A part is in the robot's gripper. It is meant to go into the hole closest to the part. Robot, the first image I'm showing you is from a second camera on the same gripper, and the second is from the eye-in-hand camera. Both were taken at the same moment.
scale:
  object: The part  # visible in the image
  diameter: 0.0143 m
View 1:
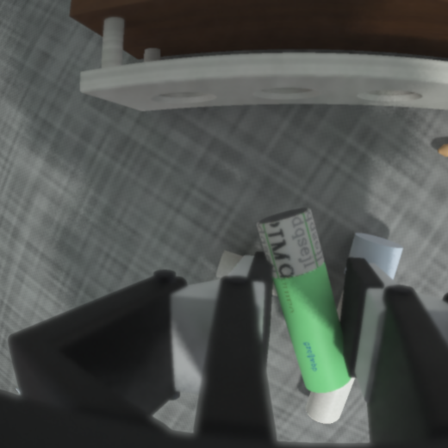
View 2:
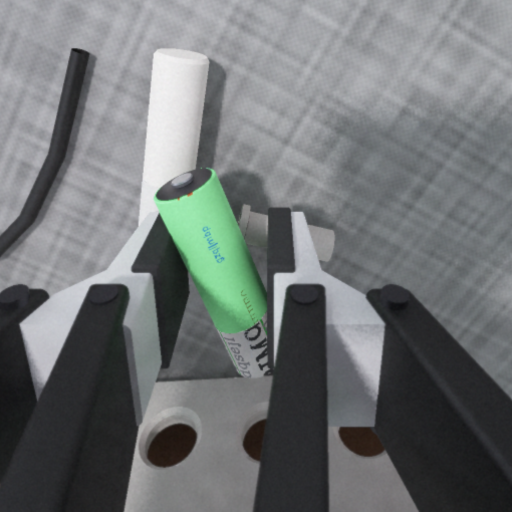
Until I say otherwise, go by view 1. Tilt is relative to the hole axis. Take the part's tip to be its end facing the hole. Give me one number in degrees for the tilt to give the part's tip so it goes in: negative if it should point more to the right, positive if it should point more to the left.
-15°

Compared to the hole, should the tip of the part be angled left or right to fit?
Right.

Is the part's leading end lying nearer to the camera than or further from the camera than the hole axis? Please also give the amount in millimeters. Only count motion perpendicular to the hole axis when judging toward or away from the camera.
Nearer, 3 mm

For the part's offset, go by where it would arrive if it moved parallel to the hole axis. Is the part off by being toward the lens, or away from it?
Toward the lens, 3 mm.

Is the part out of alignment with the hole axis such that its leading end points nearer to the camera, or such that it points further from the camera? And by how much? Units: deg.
0°
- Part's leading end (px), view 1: (283, 215)
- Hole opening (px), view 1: (286, 93)
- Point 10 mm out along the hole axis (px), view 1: (287, 131)
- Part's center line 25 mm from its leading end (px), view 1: (307, 304)
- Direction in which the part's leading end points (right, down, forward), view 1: [-0.27, -0.95, -0.17]
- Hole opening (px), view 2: (266, 430)
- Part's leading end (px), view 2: (261, 353)
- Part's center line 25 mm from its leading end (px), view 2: (225, 274)
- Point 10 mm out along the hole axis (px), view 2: (263, 404)
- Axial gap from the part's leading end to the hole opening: 32 mm
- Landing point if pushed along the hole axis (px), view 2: (271, 442)
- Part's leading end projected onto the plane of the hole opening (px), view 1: (281, 91)
